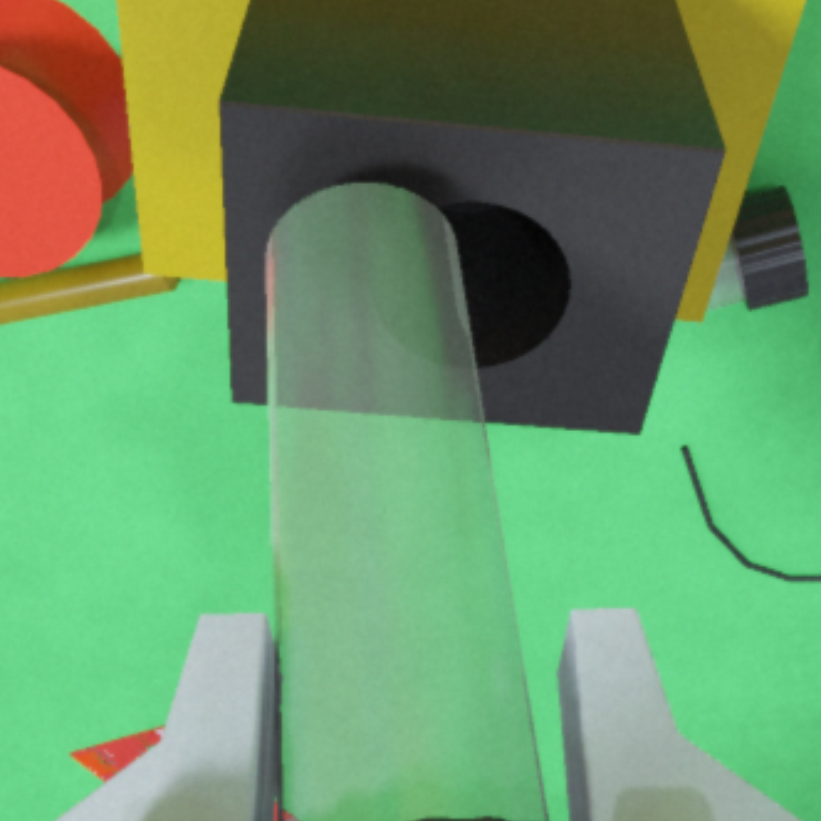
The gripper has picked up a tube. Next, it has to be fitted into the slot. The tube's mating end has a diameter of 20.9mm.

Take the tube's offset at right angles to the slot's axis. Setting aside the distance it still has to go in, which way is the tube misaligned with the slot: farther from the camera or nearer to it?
Nearer
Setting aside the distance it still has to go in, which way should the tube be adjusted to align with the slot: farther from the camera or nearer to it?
Farther
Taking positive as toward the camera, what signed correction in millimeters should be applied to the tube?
-7.6 mm
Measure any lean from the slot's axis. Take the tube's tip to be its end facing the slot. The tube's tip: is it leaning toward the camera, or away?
toward
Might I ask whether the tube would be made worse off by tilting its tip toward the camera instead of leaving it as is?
Yes
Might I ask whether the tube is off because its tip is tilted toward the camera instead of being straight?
Yes
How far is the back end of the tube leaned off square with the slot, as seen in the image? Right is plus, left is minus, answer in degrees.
7°
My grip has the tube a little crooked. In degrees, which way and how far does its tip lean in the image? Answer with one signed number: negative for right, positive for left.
7°
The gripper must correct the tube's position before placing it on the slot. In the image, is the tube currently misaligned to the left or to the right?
To the left
